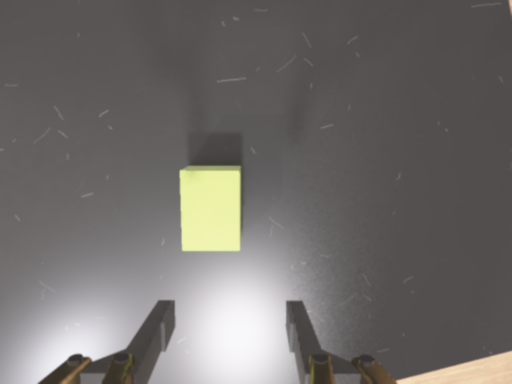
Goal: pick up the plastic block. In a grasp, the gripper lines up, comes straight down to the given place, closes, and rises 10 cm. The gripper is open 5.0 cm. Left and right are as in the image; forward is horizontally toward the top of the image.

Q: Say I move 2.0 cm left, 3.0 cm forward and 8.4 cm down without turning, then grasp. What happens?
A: It's held firmly, and lifts cleanly.

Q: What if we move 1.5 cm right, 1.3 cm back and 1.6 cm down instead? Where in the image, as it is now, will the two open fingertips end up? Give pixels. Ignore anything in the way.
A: (213, 321) and (313, 322)

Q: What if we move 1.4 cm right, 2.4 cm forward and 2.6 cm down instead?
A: (211, 245) and (309, 245)

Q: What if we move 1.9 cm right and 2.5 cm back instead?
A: (218, 363) and (326, 363)

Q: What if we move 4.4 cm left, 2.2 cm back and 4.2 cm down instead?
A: (113, 314) and (201, 315)
